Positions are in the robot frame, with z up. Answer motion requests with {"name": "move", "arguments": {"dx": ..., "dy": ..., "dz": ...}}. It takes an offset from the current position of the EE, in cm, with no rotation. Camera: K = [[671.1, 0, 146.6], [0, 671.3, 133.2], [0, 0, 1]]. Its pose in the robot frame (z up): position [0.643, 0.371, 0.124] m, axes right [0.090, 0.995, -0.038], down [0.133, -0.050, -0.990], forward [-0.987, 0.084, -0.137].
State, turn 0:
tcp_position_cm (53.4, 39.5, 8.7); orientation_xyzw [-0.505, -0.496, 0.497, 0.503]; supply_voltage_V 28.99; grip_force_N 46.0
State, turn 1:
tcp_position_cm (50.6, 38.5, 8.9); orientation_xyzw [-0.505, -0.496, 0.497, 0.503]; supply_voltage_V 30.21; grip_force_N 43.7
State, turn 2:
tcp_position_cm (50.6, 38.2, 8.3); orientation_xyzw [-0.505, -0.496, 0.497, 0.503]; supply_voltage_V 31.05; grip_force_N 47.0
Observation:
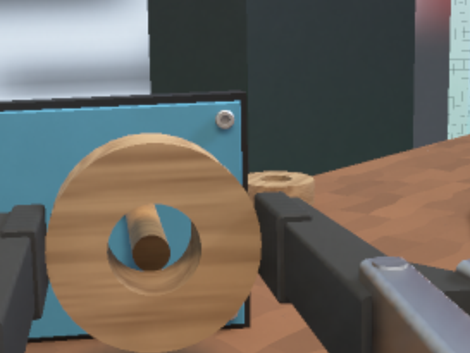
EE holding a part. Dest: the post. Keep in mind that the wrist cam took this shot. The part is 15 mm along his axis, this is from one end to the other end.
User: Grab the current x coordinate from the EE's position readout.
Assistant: 50.6 cm
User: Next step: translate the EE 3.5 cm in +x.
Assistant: {"name": "move", "arguments": {"dx": 3.5, "dy": 0.0, "dz": 0.0}}
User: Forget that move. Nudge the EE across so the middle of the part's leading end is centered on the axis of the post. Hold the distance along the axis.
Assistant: {"name": "move", "arguments": {"dx": 0.0, "dy": 0.1, "dz": -0.6}}
